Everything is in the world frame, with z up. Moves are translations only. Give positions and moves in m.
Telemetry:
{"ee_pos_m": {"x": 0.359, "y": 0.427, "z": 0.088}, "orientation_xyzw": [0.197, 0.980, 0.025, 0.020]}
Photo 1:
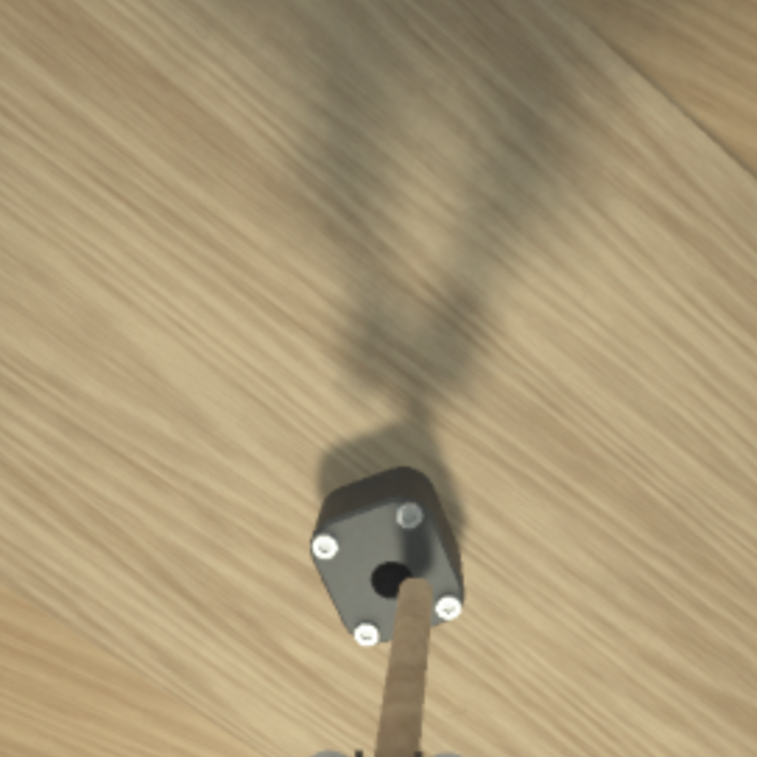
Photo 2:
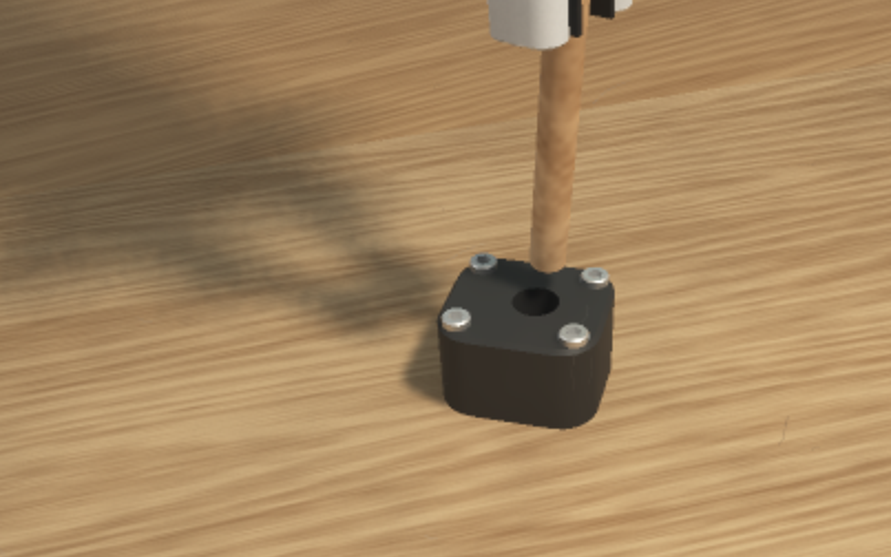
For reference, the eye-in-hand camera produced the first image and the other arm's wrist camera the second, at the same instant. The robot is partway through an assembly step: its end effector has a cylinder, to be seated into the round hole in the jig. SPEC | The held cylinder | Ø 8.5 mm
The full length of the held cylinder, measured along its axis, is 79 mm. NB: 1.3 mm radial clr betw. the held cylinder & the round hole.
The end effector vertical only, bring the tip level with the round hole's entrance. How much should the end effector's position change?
{"x": 0.000, "y": 0.000, "z": -0.007}
